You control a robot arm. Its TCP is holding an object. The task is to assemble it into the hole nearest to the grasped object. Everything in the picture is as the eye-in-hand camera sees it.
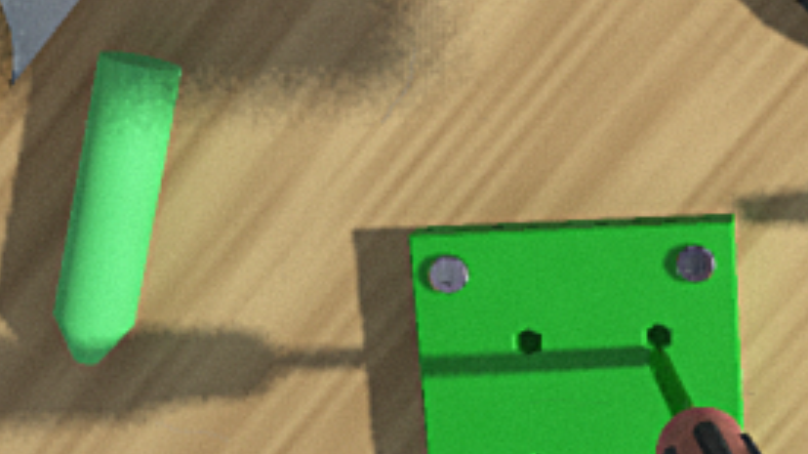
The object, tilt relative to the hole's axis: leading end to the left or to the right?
left
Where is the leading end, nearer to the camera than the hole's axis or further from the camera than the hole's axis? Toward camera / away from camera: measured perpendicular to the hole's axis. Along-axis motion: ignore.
further
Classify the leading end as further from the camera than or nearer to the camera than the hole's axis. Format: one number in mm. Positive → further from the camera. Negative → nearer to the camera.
2.5
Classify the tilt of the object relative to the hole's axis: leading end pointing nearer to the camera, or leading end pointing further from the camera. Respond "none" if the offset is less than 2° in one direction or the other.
further
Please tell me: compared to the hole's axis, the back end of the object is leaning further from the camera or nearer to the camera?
nearer
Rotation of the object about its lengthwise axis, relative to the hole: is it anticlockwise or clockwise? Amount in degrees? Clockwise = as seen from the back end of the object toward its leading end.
Can't tell exactly from this view: probably between 18° clockwise and 14° anticlockwise. A closer look or another angle would help.
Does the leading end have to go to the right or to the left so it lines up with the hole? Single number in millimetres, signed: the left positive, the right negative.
0.8
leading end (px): (657, 358)
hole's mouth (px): (657, 337)
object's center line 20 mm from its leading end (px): (676, 397)
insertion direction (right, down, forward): [0.00, -0.19, 0.98]
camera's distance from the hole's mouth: 21.5 cm
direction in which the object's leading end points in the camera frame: [-0.18, -0.17, 0.97]
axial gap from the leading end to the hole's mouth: 1.5 mm
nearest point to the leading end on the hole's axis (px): (656, 339)
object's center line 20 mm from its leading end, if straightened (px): (647, 400)
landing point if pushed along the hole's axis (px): (658, 355)
